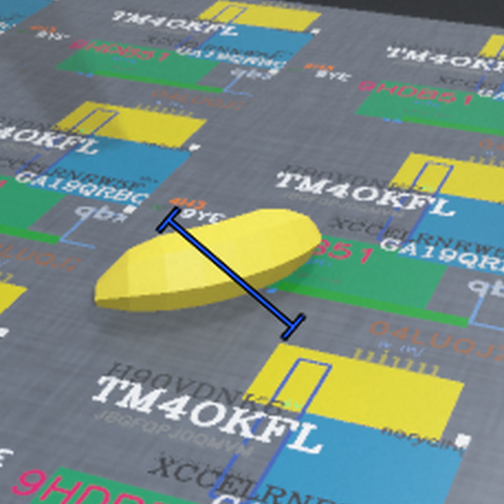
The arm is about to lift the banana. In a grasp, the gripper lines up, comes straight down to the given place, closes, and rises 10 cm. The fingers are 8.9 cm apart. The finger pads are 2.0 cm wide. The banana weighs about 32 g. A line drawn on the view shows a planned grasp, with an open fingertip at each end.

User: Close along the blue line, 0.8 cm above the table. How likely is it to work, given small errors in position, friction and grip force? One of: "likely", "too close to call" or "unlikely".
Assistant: likely
